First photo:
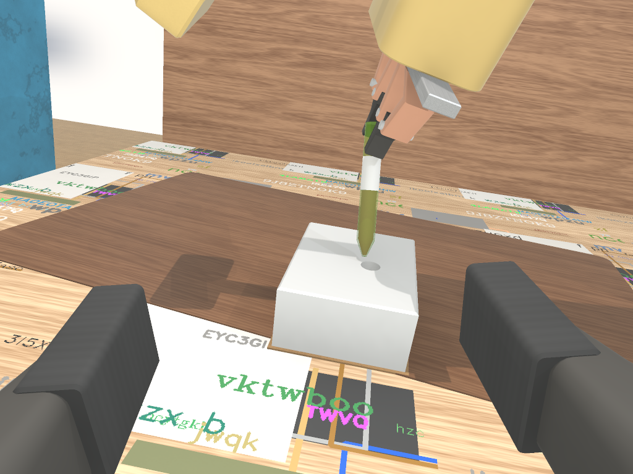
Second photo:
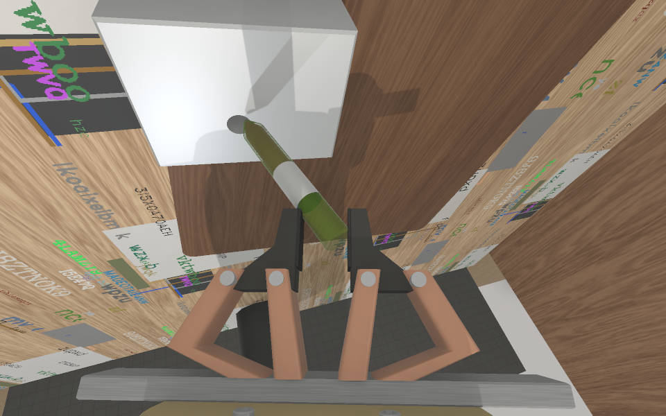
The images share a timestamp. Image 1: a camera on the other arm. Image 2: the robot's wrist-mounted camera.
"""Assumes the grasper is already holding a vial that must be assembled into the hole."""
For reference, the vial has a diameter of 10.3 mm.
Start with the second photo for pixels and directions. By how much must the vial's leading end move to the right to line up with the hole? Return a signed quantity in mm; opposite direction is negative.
-3.1

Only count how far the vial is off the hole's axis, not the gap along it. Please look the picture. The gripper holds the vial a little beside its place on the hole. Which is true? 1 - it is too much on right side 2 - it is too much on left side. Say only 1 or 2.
1
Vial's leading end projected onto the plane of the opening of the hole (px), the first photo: (363, 262)

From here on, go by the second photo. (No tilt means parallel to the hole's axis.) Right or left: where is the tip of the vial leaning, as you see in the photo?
left

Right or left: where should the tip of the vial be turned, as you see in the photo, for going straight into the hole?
right
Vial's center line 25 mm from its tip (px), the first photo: (367, 212)
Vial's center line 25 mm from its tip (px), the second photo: (270, 153)
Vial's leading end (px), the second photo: (246, 122)
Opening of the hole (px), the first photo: (370, 265)
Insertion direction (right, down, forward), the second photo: [-0.22, -0.81, 0.55]
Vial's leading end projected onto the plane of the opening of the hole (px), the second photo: (245, 117)
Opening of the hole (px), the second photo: (239, 124)
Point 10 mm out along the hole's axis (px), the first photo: (373, 250)
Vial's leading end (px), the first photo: (364, 256)

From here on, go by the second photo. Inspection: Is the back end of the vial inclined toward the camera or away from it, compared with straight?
The back end is inclined 6° toward the camera.

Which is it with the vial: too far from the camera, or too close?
Too close to the camera, 4.5 mm.
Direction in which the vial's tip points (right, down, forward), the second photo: [-0.55, -0.67, 0.50]
